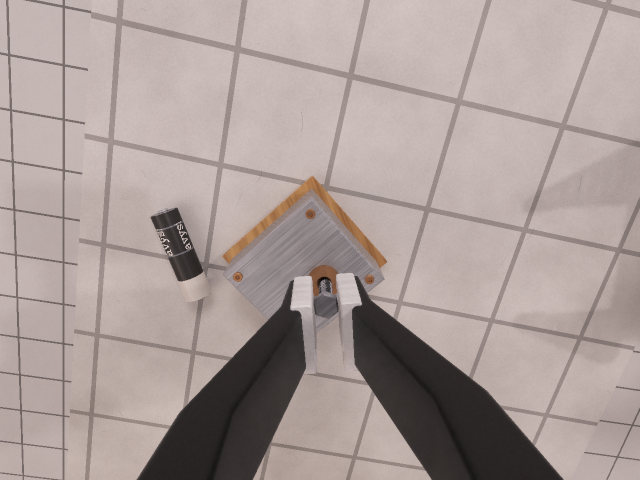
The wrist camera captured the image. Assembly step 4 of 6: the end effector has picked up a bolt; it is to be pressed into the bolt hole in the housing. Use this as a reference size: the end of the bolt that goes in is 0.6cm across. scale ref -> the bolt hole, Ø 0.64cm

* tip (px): (325, 285)
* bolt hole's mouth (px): (324, 283)
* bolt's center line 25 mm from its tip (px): (325, 302)
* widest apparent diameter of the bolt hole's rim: 14 px
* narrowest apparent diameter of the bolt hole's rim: 13 px
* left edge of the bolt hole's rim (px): (317, 284)
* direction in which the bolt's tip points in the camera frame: [0.01, -0.16, 0.99]
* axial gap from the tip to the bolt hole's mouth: 1.5 mm
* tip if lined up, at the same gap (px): (324, 285)
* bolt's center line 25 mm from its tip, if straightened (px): (327, 309)
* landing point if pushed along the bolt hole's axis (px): (325, 284)

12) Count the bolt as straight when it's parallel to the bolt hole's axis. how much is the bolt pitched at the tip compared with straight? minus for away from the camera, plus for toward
-6.3°

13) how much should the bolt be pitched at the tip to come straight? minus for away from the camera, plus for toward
+6.3°

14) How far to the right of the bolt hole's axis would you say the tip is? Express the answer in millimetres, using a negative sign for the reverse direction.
0.6

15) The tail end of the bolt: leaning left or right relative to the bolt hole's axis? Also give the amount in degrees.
left, 1.0 degrees
